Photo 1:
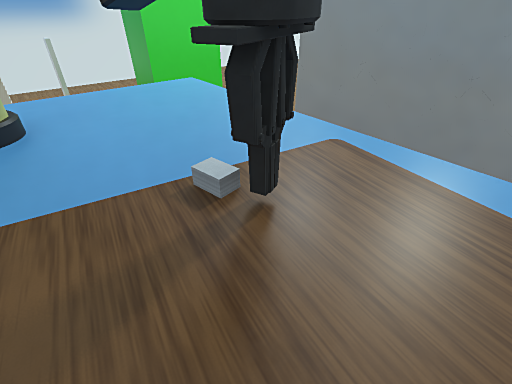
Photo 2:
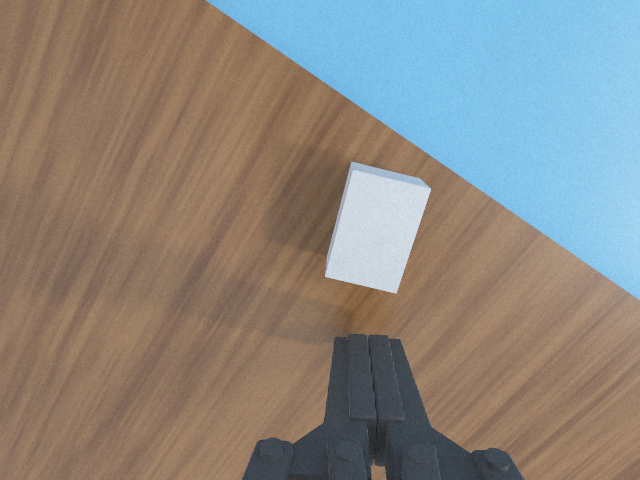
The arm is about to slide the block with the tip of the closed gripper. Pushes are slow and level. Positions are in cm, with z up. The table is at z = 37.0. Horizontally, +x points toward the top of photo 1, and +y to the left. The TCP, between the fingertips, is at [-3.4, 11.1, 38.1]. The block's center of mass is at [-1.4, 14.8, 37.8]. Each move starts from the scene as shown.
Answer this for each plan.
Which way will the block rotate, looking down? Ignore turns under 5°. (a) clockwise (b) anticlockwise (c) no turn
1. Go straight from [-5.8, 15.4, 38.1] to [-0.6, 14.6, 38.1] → b
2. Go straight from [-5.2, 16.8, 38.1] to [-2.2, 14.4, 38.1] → b
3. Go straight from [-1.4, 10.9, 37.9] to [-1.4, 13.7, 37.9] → a
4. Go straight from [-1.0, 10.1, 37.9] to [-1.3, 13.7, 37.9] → a
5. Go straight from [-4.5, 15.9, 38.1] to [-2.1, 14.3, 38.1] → b
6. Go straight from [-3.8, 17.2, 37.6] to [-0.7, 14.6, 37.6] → a
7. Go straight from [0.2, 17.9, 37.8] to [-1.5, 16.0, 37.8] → b
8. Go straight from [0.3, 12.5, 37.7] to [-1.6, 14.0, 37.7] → a
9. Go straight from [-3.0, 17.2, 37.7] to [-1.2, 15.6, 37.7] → a
